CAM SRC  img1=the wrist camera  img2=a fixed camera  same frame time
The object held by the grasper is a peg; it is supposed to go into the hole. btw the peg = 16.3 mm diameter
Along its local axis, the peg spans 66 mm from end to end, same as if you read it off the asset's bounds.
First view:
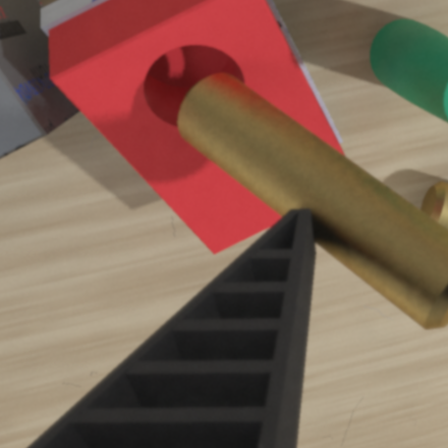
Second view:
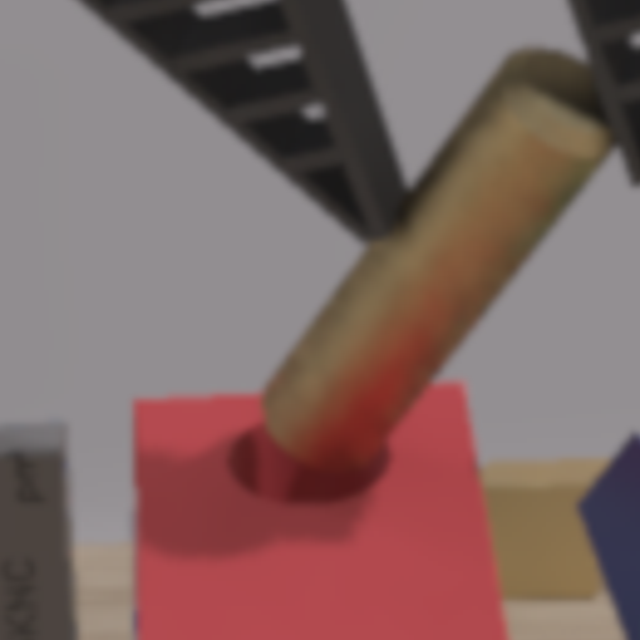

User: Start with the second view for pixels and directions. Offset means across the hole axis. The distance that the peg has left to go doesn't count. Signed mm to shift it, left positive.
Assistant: 0.6 mm

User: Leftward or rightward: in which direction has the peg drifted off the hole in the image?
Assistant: Rightward

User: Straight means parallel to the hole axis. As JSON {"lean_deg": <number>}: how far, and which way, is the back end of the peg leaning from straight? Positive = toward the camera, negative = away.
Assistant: {"lean_deg": 16}

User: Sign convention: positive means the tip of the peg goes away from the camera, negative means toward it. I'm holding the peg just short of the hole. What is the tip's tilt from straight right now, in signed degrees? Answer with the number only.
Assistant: 16

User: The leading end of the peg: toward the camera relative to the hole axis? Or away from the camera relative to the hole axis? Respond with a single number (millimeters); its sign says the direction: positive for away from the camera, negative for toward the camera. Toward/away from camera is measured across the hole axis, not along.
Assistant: -0.8

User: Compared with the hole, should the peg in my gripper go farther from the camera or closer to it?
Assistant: It should go farther from the camera.

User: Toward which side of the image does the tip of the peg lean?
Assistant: Left

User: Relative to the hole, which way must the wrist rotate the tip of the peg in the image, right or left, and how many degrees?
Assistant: Right, 26 degrees
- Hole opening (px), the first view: x=195, y=88
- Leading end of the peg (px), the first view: x=204, y=104
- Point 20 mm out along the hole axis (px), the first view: x=212, y=149
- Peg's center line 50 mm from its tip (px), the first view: x=390, y=244
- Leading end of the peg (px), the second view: x=314, y=428
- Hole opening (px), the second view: x=309, y=457
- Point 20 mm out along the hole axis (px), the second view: x=306, y=324
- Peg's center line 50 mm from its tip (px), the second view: x=502, y=179
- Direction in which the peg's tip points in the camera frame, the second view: [-0.52, 0.62, 0.59]
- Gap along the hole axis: 5.0 mm
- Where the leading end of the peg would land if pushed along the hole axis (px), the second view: x=314, y=460
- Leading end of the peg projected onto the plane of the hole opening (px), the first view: x=200, y=90
